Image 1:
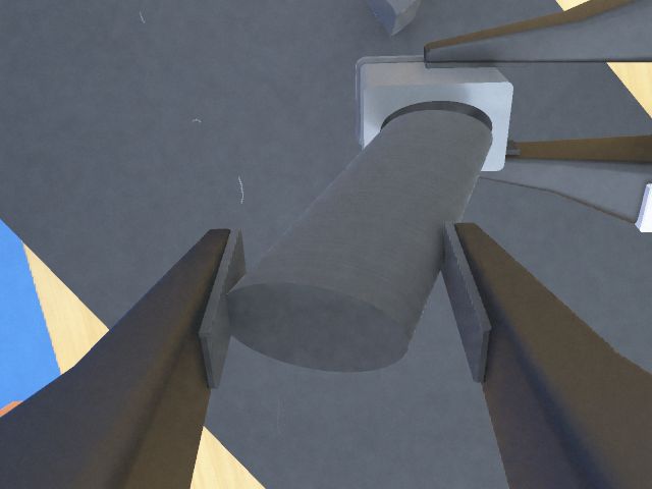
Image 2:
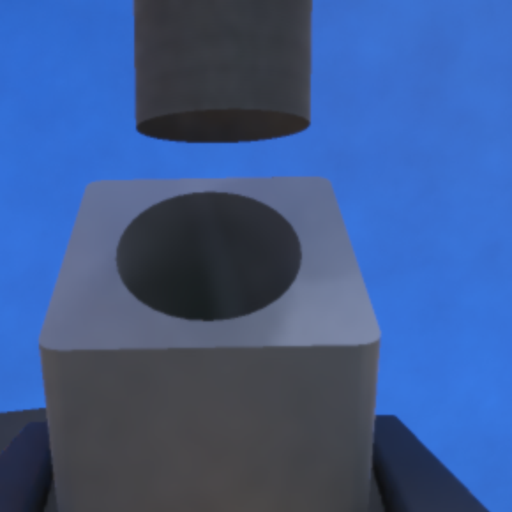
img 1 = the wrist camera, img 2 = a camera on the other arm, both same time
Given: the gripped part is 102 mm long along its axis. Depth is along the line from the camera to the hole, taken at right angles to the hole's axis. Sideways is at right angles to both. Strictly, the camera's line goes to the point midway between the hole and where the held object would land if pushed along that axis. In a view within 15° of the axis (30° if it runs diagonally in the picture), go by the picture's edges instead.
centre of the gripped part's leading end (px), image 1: [435, 137]
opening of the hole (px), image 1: [436, 129]
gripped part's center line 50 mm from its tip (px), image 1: [391, 203]
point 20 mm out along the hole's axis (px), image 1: [446, 152]
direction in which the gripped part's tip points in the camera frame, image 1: [0.34, -0.46, 0.82]
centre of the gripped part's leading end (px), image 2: [221, 128]
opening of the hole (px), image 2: [208, 247]
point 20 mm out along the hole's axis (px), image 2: [204, 41]
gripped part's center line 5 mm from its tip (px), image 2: [221, 75]
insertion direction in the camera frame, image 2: [0.02, 0.86, 0.52]
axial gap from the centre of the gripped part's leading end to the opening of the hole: 0.0115 m
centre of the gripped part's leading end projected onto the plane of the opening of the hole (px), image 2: [222, 240]
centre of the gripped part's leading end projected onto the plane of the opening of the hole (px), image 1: [430, 125]

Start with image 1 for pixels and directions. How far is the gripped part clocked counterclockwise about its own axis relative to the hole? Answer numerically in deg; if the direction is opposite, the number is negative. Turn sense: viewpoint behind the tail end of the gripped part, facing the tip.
3

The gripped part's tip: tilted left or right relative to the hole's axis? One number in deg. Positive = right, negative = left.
18

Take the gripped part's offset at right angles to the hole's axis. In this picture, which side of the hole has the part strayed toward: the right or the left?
It has strayed toward the left.

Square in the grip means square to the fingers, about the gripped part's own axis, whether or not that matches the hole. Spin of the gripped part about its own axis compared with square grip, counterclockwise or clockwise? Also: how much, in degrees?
counterclockwise, 3°

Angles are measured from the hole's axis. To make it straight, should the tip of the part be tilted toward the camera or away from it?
The tip should be tilted 10° toward the camera.

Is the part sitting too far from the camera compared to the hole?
No

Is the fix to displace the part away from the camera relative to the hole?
Yes

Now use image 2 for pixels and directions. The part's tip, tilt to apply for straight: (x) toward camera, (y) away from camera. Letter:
y

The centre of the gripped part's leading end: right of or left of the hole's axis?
right

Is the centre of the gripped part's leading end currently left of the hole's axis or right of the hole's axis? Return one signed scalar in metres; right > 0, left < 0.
0.0015

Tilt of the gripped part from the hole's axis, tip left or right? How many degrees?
left, 1°

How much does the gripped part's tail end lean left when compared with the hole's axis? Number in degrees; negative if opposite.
-1
